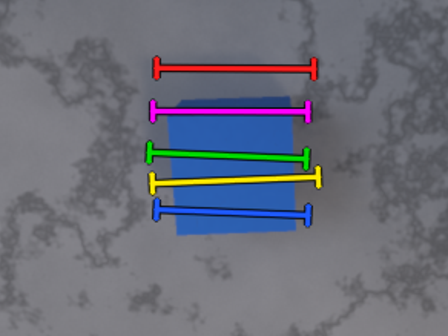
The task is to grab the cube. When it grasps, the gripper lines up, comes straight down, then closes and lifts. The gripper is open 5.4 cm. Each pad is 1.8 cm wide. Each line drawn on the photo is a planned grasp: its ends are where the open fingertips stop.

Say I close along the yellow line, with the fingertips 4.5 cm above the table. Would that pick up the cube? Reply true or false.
false
